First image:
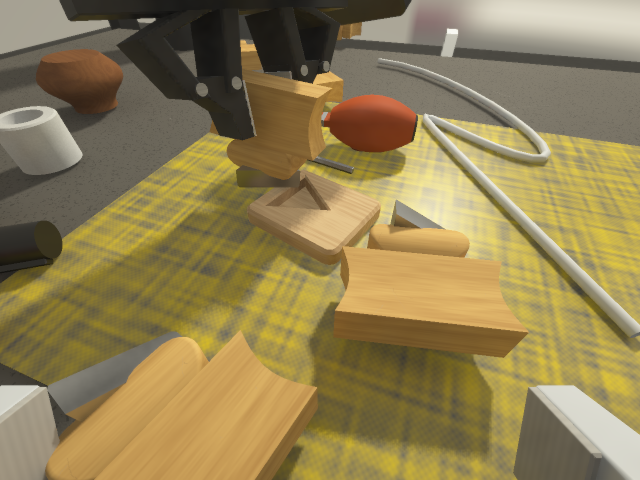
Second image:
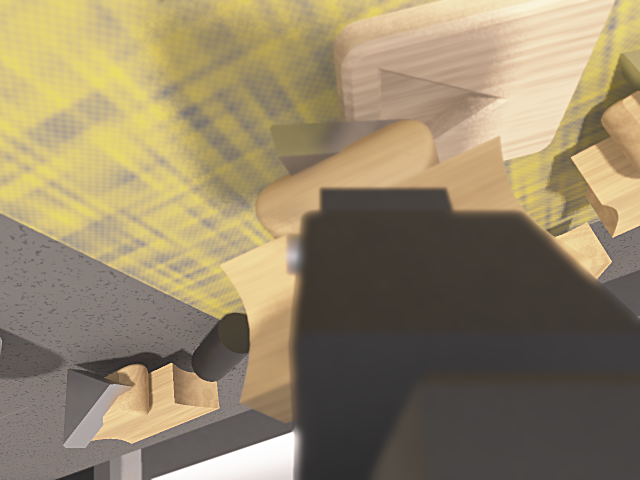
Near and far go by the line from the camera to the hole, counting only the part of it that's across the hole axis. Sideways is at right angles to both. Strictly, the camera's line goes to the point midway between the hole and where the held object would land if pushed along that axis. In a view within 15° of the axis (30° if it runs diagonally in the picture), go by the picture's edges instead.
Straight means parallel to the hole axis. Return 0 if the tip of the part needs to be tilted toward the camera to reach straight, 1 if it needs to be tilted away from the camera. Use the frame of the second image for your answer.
0

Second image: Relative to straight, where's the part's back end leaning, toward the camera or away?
It's leaning toward the camera.

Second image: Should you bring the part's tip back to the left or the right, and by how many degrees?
The right, 3°

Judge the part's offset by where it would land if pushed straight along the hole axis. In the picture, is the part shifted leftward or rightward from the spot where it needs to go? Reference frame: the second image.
It's shifted leftward.

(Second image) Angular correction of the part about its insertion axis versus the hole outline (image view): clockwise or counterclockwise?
clockwise

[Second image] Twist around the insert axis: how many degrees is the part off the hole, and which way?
14°, counterclockwise

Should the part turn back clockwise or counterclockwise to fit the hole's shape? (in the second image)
clockwise
